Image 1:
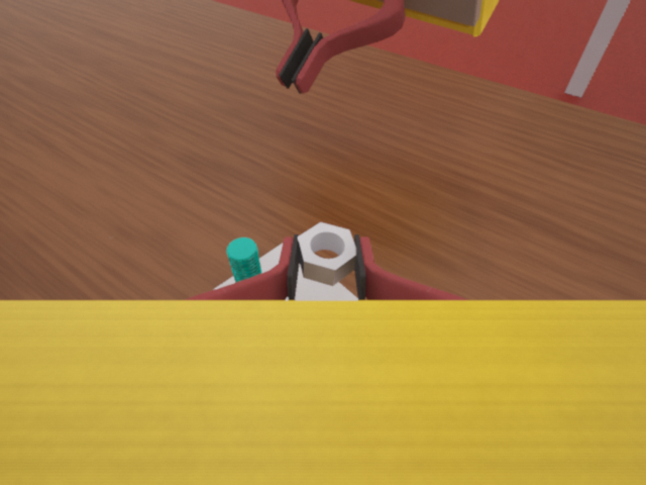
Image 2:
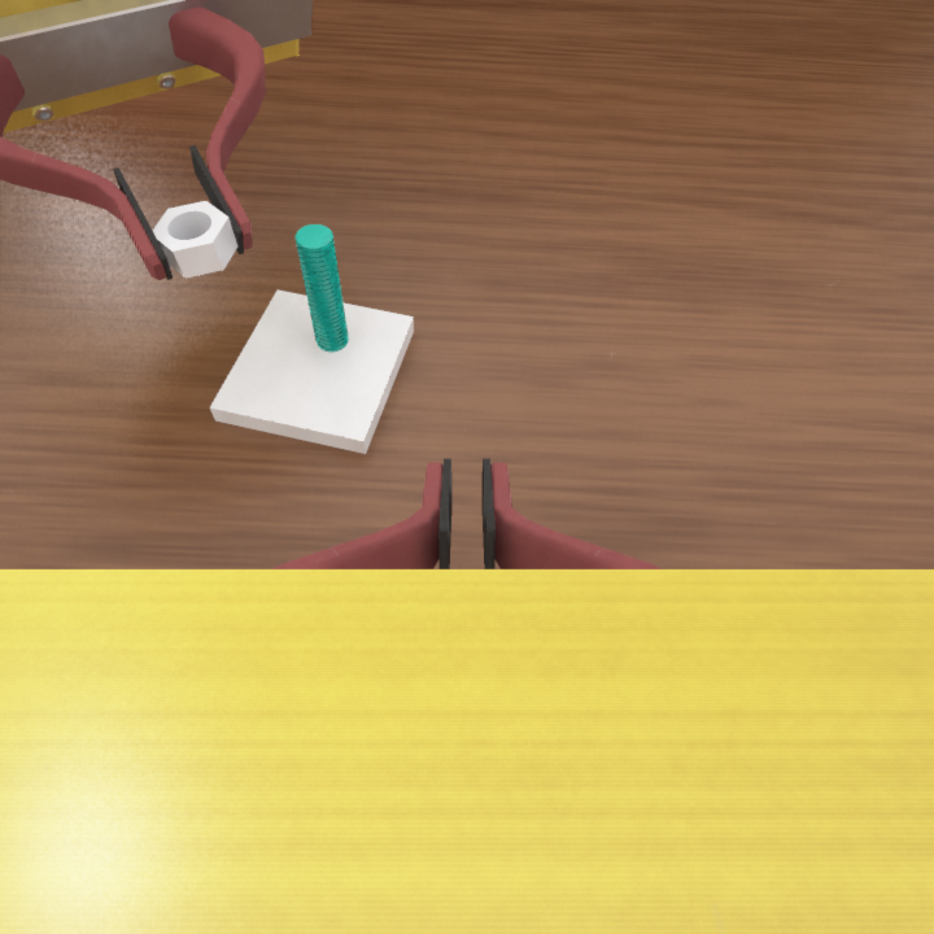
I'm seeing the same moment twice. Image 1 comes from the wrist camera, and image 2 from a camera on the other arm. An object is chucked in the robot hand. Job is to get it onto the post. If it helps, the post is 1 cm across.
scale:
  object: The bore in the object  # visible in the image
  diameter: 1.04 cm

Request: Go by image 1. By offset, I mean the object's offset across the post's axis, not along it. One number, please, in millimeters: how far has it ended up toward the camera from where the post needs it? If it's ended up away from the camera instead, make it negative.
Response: +11.0 mm
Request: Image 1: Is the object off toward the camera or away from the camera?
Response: toward the camera
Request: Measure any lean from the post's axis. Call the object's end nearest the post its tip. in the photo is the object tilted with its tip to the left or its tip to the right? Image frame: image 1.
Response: left
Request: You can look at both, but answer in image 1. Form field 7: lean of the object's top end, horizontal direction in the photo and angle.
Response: Right, 4°
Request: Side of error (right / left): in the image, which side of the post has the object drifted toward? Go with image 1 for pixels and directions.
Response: Right
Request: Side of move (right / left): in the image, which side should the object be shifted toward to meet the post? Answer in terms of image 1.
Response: Left
